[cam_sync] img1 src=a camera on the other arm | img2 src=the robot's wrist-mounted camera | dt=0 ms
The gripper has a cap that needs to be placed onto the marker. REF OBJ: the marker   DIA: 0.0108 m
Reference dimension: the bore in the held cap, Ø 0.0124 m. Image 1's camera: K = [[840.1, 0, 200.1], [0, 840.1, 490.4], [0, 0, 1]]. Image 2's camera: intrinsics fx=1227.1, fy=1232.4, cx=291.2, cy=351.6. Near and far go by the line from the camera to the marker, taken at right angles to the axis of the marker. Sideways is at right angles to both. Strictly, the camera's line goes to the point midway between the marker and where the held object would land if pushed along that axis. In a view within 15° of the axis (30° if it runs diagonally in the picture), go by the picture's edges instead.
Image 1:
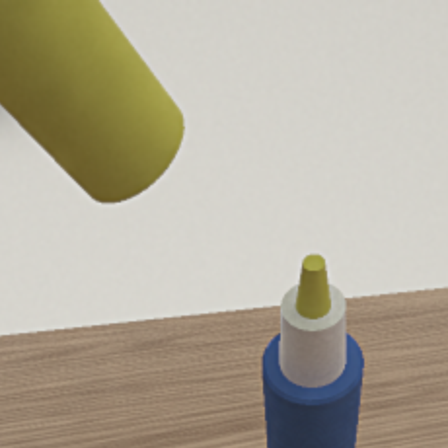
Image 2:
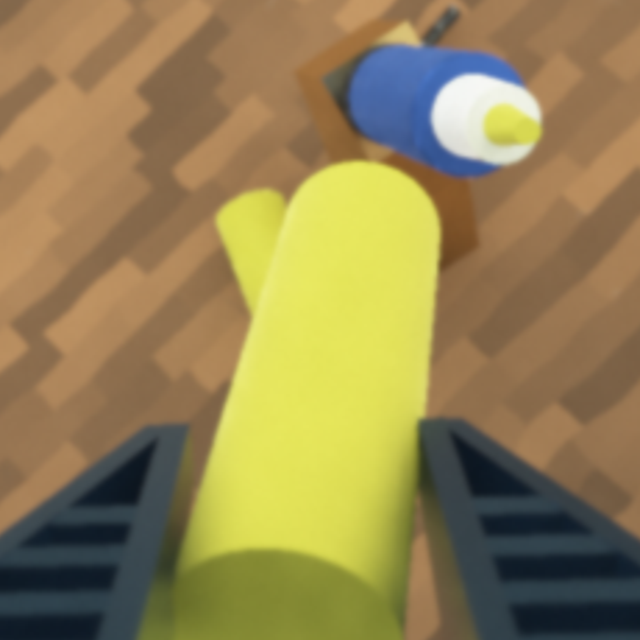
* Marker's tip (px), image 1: (313, 262)
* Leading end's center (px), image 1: (133, 152)
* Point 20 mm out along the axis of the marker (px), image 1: (315, 143)
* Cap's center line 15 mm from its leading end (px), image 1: (60, 67)
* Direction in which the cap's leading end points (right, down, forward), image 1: [0.51, 0.35, 0.79]
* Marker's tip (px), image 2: (527, 131)
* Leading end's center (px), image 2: (362, 232)
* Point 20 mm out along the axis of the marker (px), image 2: (592, 148)
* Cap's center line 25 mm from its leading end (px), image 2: (335, 365)
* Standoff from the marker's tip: 15.0 mm
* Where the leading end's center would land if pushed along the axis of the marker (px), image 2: (335, 210)
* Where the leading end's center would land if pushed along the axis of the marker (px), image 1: (151, 236)

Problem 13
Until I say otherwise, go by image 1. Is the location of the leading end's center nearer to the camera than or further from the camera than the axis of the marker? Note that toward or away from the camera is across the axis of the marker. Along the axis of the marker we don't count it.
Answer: Further

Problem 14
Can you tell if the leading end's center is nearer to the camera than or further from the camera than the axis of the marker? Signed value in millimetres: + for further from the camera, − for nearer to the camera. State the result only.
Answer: 8.8

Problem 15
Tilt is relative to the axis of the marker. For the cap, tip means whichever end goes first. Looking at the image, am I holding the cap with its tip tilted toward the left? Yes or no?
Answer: No

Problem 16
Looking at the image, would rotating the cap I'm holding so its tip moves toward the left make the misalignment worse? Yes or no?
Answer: No

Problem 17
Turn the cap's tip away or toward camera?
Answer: toward

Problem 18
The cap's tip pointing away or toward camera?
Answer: away
